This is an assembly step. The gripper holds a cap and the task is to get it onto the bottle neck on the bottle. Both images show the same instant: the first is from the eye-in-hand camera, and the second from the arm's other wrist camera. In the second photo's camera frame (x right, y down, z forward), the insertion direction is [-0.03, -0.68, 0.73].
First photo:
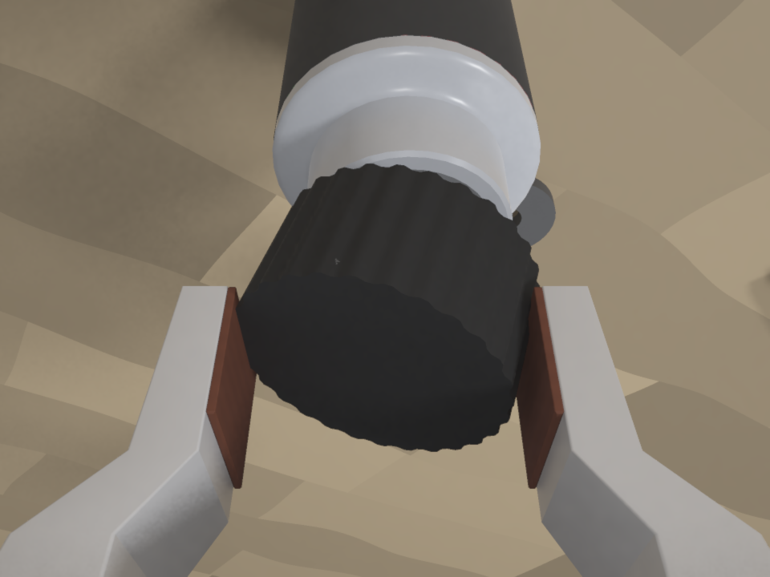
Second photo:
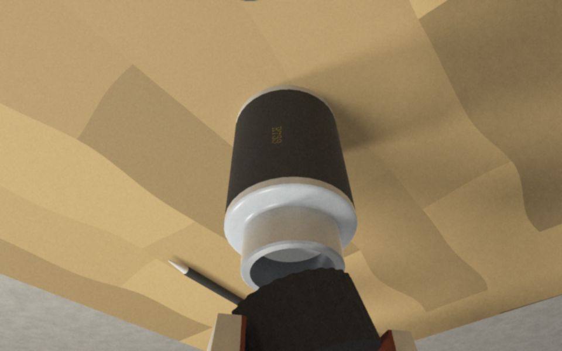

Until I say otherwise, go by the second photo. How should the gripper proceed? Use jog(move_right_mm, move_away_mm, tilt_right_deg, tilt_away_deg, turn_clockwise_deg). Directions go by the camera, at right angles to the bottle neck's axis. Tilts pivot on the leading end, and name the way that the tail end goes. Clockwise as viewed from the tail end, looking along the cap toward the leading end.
jog(0.7, -2.4, -16, -5, 0)
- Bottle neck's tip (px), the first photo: [408, 235]
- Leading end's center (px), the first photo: [408, 266]
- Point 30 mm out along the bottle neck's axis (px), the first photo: [412, 386]
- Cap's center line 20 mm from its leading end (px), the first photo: [370, 368]
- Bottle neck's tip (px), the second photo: [292, 273]
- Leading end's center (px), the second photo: [292, 303]
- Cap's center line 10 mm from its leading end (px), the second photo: [303, 334]
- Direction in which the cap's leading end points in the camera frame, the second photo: [-0.31, -0.70, 0.65]
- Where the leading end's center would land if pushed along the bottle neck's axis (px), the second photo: [291, 277]
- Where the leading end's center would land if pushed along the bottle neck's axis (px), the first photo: [407, 224]
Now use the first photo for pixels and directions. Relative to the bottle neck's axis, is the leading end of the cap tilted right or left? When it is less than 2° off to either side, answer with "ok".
Right
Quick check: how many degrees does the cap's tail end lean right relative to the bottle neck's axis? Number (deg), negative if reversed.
-17
